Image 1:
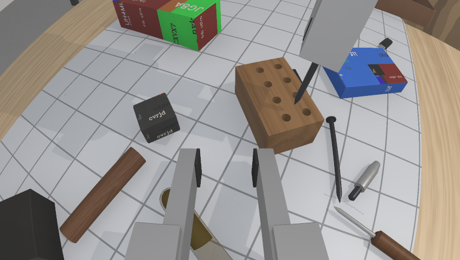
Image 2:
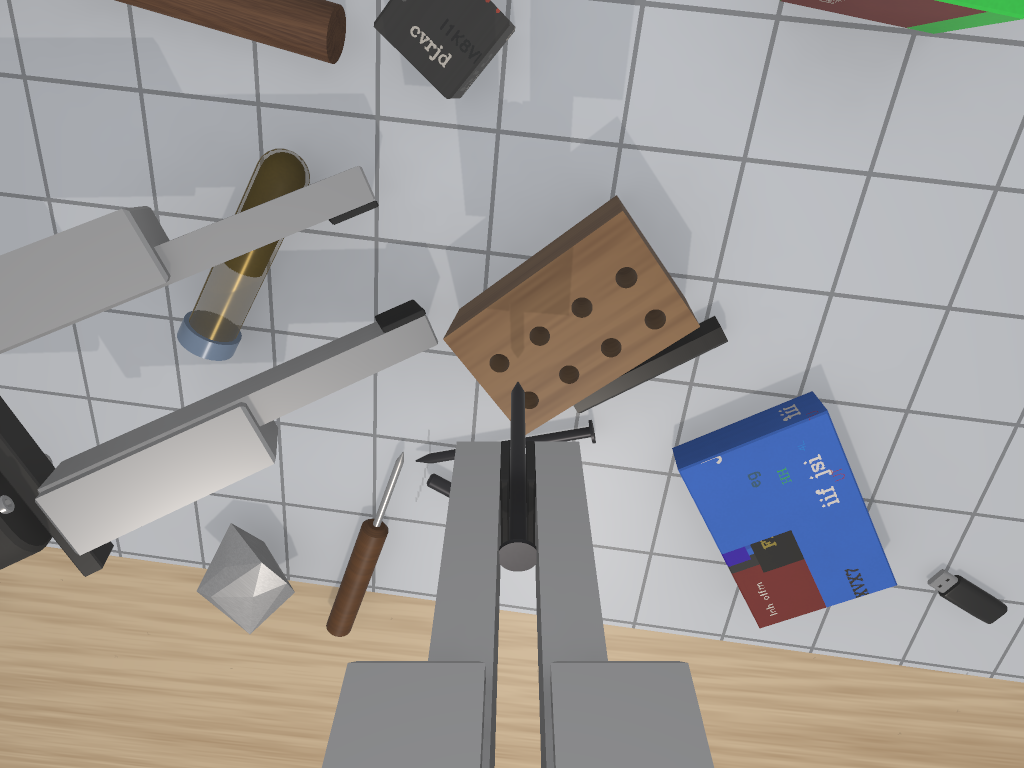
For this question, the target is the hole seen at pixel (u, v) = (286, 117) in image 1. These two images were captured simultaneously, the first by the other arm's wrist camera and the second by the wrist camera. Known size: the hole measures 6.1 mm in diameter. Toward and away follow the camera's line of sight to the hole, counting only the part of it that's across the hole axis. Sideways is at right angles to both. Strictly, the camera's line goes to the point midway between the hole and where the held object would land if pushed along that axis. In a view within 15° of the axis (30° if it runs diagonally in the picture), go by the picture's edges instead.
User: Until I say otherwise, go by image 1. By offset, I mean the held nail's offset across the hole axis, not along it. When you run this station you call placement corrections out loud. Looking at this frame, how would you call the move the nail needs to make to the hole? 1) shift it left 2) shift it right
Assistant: 1
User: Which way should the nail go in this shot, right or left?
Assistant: It should go left.
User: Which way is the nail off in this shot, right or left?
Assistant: It's off to the right.
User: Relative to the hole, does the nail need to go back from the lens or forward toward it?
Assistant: Forward toward the lens, 6 mm.
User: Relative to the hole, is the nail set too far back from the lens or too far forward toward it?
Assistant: Too far back from the lens, 6 mm.
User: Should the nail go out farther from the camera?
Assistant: No
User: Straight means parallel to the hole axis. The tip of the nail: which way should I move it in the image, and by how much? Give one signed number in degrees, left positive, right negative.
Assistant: -7.7°
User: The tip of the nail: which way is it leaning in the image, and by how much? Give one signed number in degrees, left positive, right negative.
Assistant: 7.7°
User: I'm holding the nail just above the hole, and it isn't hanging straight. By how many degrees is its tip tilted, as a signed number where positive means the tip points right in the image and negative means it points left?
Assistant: -7.7°
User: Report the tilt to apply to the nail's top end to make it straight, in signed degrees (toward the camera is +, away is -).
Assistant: +5.1°
